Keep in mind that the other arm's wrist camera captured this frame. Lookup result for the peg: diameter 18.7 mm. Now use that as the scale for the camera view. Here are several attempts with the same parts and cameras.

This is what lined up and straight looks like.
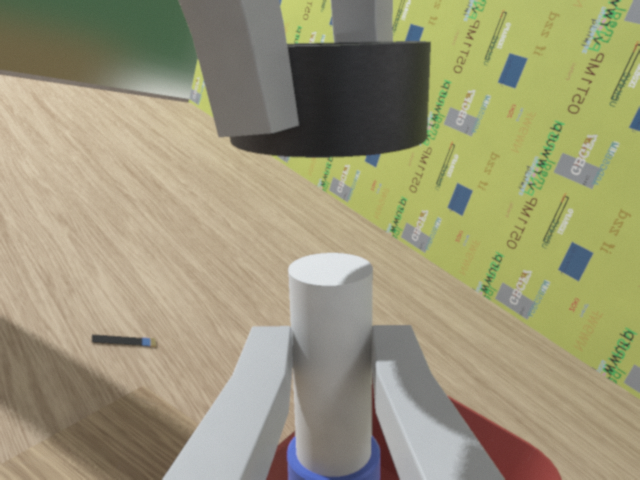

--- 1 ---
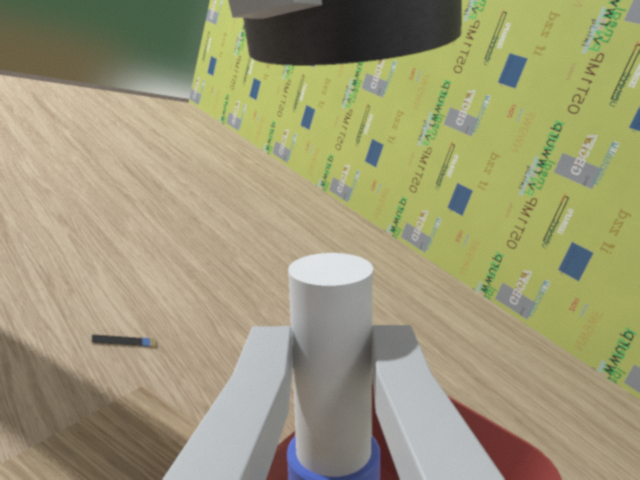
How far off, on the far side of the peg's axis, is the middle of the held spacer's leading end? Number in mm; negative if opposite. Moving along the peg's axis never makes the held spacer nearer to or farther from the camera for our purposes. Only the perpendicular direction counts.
-3
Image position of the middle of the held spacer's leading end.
(353, 42)
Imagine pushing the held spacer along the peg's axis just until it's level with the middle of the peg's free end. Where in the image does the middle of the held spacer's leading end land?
(353, 272)
